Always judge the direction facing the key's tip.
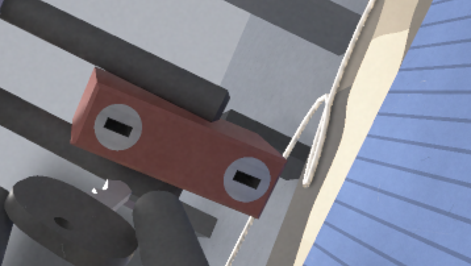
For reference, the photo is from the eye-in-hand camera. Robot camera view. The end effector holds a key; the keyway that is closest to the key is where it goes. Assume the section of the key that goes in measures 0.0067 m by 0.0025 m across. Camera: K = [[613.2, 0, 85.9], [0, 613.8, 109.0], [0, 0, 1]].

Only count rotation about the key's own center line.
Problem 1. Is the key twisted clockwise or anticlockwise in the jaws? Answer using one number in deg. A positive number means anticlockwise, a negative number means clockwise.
26
